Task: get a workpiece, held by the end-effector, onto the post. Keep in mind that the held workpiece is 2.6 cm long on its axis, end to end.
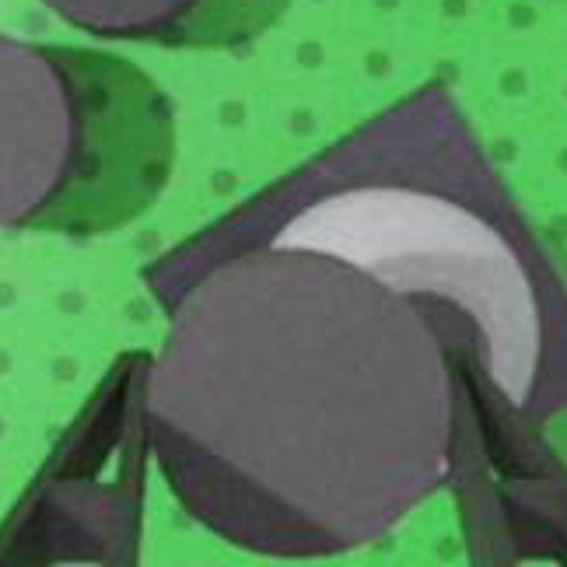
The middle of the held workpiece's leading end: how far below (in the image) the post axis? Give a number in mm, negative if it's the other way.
-1
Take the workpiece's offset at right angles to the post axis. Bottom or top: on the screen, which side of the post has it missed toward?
top
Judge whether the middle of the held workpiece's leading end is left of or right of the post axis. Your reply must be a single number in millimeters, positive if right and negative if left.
-17
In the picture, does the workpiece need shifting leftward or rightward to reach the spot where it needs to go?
It needs shifting rightward.
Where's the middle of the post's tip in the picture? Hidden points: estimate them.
(417,367)
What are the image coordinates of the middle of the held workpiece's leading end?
(290,377)
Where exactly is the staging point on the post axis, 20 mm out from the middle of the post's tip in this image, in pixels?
(437,392)
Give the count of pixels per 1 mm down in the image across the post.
7.8
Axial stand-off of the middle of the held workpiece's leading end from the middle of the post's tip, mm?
Can't tell exactly from nearly end-on: about 10 to 31 mm. A look from the side would help.
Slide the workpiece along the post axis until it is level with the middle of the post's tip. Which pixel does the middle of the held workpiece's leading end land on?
(286,358)
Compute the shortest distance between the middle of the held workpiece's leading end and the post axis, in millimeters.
17 mm
